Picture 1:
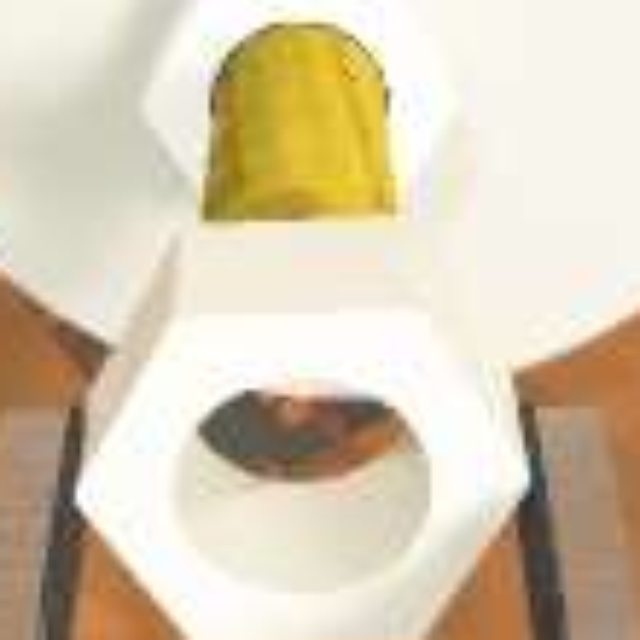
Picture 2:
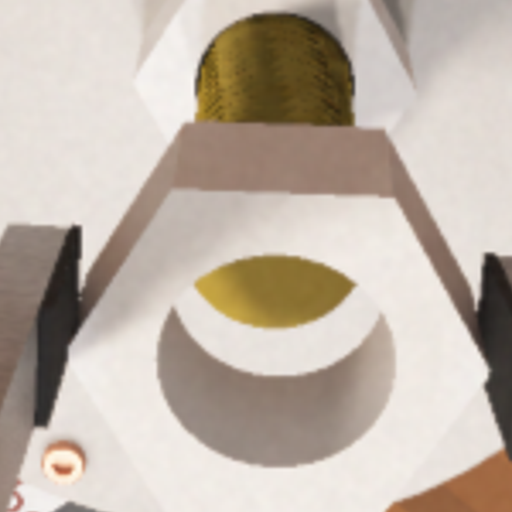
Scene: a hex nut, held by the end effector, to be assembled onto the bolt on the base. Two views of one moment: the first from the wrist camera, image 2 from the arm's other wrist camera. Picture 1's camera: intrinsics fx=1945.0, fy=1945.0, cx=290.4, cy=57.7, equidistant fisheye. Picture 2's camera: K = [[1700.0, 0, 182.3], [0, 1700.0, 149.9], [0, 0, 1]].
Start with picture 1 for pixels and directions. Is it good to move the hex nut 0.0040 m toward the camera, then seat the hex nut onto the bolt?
Not yet. Swing the hex nut's back end 2° toward the camera, pivoting on its leading end. Then make that move, and guide it straight on.
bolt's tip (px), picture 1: [300, 276]
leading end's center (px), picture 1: [299, 383]
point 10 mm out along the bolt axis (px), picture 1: [300, 323]
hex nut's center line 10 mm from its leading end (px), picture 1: [301, 444]
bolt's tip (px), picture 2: [274, 251]
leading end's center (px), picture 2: [278, 279]
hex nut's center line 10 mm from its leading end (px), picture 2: [276, 327]
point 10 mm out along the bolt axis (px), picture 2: [274, 296]
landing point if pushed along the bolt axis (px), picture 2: [277, 217]
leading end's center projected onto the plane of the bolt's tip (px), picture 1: [299, 314]

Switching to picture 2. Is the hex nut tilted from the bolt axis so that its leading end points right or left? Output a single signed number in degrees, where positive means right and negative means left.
1
